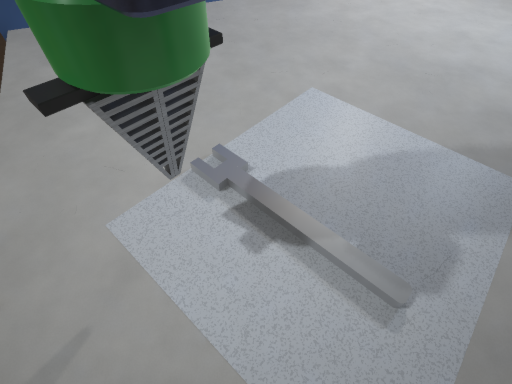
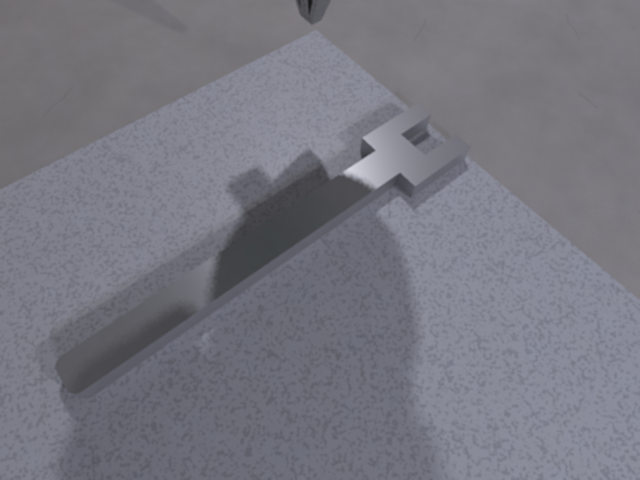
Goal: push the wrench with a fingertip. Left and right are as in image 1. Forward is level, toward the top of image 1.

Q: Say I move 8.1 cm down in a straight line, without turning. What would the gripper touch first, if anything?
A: The table
